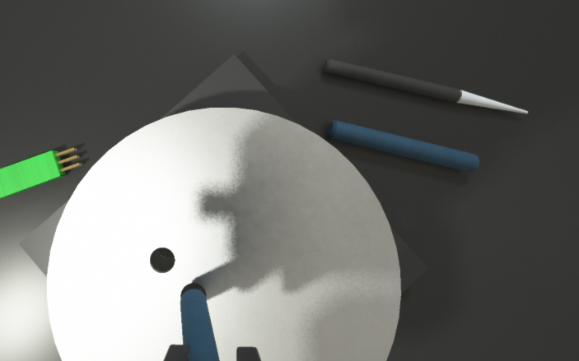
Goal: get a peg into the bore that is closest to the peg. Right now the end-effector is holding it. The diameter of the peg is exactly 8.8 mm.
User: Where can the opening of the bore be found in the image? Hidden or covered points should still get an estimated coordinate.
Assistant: (193, 296)

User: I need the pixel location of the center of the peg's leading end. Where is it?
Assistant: (193, 300)

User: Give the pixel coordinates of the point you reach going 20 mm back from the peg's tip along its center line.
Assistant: (197, 333)

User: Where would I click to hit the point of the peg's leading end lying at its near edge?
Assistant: (194, 291)

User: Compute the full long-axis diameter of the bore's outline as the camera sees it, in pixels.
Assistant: 27

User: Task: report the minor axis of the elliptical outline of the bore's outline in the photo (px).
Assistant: 26

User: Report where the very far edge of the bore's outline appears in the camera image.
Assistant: (191, 309)

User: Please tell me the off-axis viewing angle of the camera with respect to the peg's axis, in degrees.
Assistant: 25

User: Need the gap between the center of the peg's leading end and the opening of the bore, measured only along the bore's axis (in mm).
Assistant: 5.3

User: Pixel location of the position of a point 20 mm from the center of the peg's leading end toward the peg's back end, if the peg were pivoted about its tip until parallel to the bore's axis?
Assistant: (188, 330)

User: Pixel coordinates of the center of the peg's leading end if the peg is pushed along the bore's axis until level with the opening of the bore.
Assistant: (194, 294)

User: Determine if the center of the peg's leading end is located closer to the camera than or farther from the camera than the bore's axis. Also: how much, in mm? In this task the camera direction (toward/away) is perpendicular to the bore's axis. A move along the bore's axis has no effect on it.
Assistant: 0.7 mm closer

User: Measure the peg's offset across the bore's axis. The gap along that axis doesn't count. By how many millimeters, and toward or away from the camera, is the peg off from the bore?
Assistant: 0.7 mm toward the camera.

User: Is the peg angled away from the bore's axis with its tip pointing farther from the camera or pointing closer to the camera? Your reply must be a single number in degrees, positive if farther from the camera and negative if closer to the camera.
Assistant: -1

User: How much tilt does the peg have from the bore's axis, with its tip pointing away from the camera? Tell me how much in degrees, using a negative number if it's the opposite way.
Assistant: -1

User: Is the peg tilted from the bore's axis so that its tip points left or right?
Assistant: Left

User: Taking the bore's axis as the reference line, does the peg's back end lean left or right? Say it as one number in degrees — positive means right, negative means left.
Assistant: +8
